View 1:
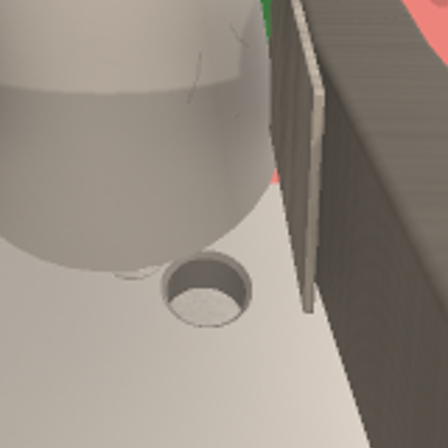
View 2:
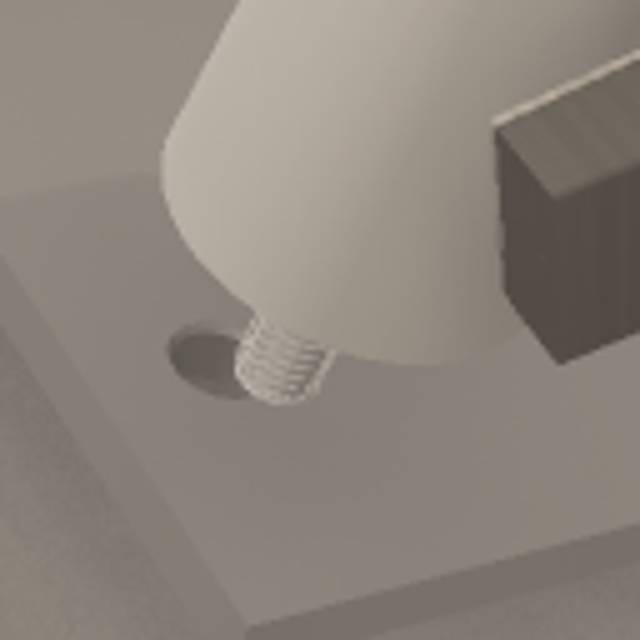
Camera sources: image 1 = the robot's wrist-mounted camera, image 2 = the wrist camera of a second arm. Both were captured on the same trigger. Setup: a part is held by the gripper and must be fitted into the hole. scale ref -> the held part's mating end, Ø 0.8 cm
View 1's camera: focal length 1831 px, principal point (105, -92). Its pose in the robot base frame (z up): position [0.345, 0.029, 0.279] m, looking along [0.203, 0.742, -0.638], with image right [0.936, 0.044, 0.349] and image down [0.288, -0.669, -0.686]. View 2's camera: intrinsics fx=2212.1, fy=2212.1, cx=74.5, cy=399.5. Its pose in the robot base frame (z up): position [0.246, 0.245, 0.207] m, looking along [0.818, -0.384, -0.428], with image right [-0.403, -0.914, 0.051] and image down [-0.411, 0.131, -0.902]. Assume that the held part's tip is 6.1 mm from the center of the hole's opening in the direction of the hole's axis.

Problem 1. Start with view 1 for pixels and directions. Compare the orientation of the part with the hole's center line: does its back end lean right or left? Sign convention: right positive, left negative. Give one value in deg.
-5
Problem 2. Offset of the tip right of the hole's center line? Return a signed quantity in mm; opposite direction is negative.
-8
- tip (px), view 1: (133, 251)
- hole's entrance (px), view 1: (206, 288)
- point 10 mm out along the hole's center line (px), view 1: (210, 235)
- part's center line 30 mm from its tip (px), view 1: (110, 73)
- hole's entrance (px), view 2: (221, 360)
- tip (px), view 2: (275, 375)
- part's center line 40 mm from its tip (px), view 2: (446, 28)
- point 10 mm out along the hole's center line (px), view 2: (250, 279)
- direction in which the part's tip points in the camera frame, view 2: [-0.26, 0.65, 0.72]
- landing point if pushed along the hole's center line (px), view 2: (256, 423)
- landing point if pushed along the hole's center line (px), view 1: (132, 283)
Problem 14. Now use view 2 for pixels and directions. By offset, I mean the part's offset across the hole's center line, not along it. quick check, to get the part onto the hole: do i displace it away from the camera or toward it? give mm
away from the camera, 7 mm
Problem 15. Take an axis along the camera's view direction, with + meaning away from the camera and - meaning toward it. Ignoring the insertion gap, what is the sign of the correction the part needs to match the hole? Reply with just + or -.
+
